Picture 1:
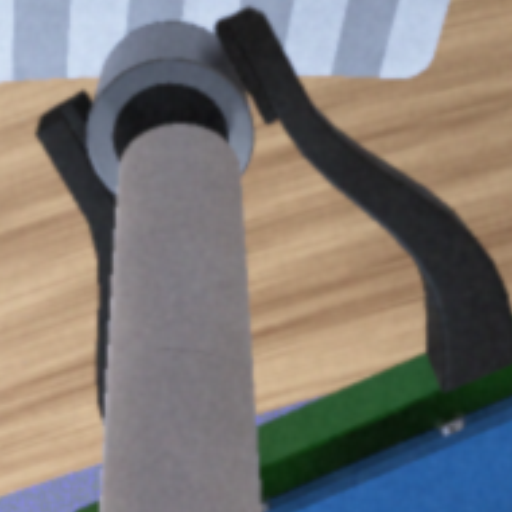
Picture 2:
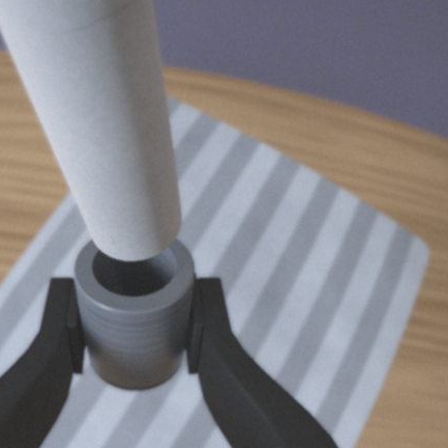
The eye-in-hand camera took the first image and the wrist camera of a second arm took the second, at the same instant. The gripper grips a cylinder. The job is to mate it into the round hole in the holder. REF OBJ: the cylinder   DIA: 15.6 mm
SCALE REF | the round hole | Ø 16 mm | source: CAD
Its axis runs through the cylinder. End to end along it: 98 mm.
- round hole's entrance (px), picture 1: [170, 137]
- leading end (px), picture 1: [179, 173]
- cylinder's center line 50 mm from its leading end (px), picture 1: [180, 463]
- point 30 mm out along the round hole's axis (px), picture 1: [169, 208]
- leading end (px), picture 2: [135, 219]
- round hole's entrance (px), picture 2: [134, 264]
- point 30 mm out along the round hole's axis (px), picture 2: [130, 121]
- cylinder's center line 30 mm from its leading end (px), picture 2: [95, 77]
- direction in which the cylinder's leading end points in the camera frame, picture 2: [0.15, 0.41, 0.90]
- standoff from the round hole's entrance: 12.5 mm
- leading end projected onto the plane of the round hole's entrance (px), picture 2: [136, 271]
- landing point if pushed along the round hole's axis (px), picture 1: [179, 146]

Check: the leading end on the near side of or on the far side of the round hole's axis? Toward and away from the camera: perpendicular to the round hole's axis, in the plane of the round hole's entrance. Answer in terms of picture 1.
far side

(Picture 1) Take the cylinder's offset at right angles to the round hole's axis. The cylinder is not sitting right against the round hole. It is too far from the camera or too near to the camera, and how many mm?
Too far from the camera, by 1.4 mm.

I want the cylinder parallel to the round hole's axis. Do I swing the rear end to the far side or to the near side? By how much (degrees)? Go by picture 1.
near side, 17 degrees

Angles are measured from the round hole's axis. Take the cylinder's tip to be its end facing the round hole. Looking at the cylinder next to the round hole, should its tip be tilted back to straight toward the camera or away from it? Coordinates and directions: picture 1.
Its tip should be tilted back away from the camera.

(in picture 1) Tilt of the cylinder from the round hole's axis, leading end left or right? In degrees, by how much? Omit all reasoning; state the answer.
0 degrees

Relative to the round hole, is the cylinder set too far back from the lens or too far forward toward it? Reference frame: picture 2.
Too far forward toward the lens, 1.8 mm.

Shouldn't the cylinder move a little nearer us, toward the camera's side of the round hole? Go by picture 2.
No

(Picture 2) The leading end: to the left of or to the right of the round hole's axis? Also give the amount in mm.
right, 0.4 mm

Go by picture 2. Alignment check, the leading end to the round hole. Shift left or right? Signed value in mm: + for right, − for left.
-0.4
